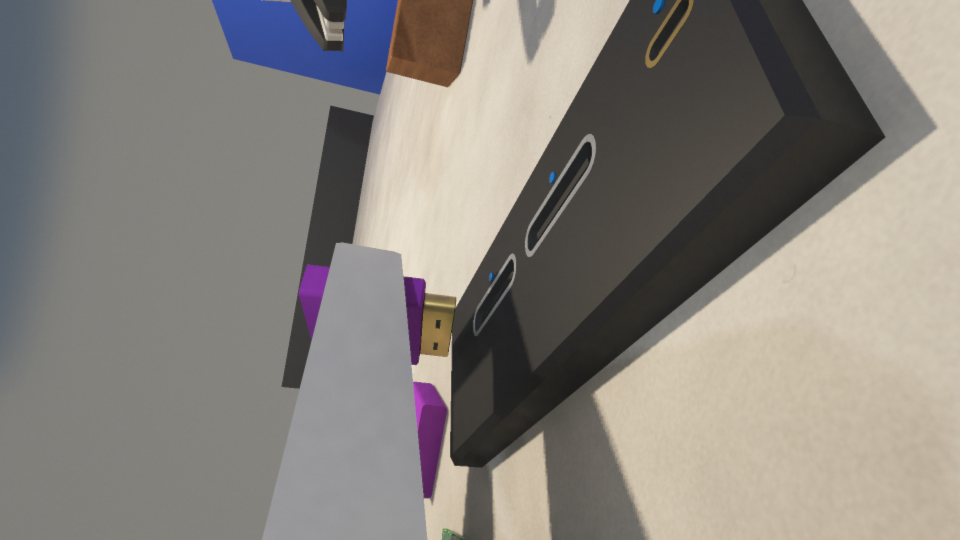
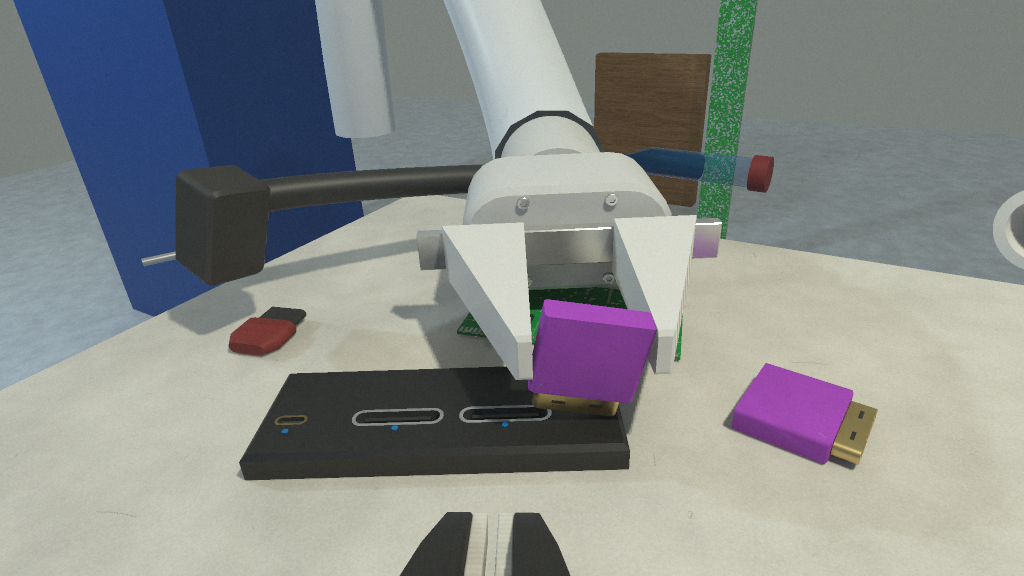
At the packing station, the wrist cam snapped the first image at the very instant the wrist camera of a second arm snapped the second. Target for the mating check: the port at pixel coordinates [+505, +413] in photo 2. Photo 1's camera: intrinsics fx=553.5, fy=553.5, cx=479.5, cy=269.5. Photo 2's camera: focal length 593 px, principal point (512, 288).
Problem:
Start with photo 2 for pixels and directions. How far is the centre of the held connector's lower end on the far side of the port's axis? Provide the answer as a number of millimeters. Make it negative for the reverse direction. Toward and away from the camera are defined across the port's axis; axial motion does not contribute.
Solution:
-2.0

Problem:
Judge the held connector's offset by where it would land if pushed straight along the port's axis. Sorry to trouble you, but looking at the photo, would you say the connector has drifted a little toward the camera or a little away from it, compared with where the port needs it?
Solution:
toward

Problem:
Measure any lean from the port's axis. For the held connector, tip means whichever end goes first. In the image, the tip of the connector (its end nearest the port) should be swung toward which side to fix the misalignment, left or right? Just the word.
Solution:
right

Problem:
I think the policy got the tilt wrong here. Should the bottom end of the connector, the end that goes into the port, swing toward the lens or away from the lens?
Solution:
toward

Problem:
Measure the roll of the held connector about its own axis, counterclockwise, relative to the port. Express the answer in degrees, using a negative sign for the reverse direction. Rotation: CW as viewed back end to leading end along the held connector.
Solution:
1

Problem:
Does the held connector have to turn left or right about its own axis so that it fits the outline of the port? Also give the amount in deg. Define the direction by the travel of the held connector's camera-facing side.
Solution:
Left, 1°

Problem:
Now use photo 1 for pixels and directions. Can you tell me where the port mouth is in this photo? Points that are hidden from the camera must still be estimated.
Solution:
(492, 297)

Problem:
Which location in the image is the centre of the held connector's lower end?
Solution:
(452, 328)

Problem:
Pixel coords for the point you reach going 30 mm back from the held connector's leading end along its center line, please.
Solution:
(333, 314)

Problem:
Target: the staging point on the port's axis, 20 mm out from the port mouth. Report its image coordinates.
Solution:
(404, 283)

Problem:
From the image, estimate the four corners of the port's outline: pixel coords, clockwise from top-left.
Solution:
(513, 254), (514, 276), (475, 334), (475, 315)

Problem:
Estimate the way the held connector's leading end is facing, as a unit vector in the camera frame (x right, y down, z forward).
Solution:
[0.99, 0.12, 0.06]

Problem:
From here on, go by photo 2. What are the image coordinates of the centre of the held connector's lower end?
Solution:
(573, 407)

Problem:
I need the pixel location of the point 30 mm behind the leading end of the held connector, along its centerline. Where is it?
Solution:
(595, 329)

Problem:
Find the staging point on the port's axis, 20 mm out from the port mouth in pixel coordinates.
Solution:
(502, 361)

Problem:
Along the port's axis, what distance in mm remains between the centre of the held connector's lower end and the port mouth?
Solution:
3.6 mm

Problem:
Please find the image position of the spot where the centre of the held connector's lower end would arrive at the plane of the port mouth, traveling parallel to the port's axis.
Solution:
(573, 416)

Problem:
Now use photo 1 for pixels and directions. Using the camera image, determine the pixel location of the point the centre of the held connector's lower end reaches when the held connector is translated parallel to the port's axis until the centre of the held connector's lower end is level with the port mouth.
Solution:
(465, 330)
